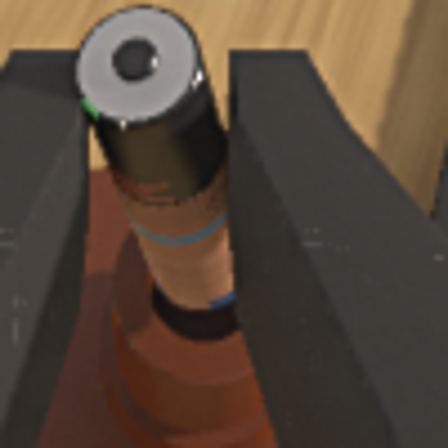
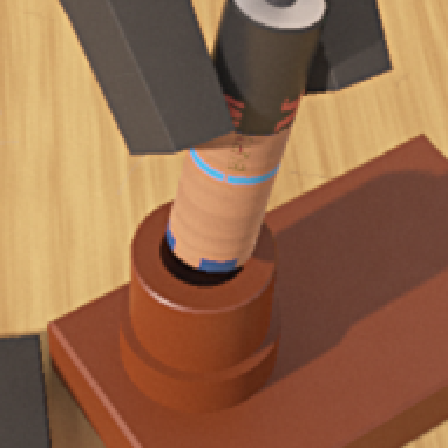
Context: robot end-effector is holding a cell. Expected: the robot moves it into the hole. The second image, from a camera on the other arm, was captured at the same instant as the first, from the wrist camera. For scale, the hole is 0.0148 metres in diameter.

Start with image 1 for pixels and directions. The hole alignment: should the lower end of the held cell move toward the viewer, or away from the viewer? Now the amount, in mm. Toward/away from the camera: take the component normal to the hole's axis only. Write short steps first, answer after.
Image 1: tip at (204, 253), hole at (203, 283)
Image 2: tip at (210, 238), hole at (204, 250)
Let g be the gap along the axis, d the offset away from image 1's camera, and s the offset to the right in image 1
s ≈ -0.1 mm
In image 1 it looks 3.5 mm out along the axis: 0.36 g + 0.93 d = 3.5
In image 2 it looks 2.0 mm out along the axis: 0.6 g - 0.72 d - 0.35 s = 2.0
Solving: g = 5.3 mm, d = 1.7 mm
=> Toward, 1.7 mm
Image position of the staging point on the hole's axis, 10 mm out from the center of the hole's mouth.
(205, 251)
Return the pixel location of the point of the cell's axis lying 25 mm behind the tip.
(173, 167)
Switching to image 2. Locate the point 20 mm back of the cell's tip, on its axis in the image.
(234, 152)
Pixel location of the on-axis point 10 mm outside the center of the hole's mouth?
(206, 213)
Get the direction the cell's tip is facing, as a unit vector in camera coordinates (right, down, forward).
[-0.18, 0.66, 0.73]
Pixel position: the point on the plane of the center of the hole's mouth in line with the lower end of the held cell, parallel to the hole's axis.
(208, 258)
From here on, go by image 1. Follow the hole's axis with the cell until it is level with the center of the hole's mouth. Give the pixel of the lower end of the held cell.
(203, 269)
